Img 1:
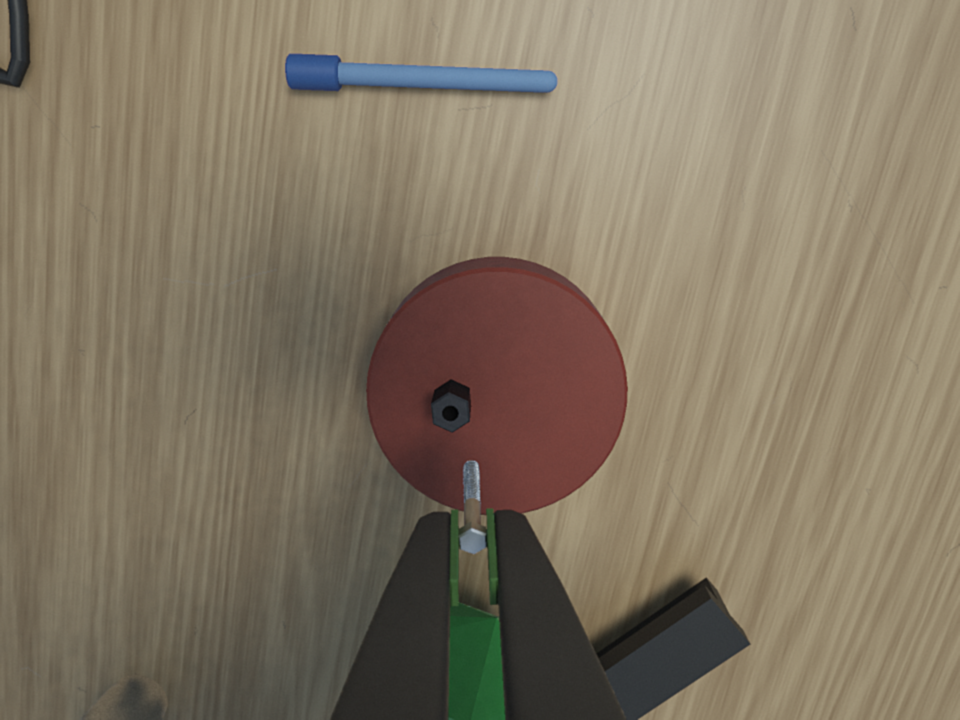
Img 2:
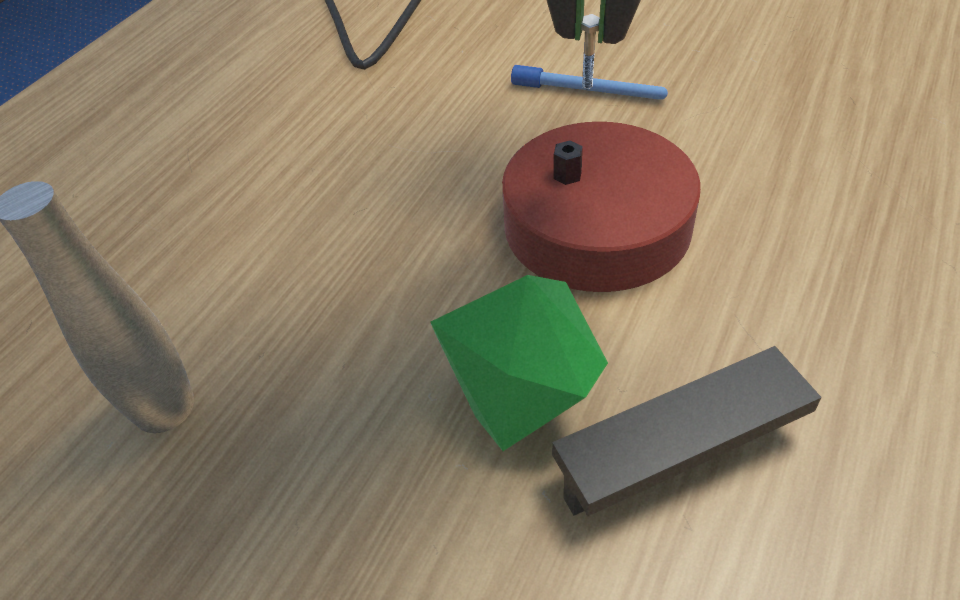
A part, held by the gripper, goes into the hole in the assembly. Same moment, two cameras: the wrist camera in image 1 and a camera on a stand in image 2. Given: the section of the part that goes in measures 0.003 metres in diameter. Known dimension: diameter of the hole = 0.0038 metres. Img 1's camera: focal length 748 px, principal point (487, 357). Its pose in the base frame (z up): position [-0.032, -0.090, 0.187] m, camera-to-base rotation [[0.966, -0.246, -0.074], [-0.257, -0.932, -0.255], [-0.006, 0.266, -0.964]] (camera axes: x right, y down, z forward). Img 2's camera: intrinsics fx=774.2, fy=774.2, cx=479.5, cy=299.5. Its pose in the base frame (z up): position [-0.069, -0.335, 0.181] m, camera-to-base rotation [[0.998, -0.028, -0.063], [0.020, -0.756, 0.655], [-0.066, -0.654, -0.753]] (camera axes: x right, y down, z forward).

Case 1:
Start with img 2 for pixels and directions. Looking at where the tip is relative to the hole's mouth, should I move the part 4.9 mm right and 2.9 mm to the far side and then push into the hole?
Not yet. That move goes the wrong way. Tilt the part's tail end 10 degrees to the far side, pivoting on its tip. Move the part 4.9 mm left and 2.9 mm to the far side. Then push it straight in.
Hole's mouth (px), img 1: (450, 413)
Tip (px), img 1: (471, 466)
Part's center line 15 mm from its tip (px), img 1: (472, 514)
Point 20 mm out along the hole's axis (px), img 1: (444, 447)
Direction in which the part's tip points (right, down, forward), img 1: [-0.03, -0.42, 0.91]
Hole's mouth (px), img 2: (568, 149)
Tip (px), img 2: (587, 85)
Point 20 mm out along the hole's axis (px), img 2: (569, 93)
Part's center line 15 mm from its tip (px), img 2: (589, 43)
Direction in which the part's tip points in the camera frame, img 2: [0.07, 0.52, 0.85]
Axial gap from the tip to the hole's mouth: 24.6 mm
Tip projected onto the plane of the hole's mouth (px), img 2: (584, 155)
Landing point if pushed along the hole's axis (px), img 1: (474, 421)
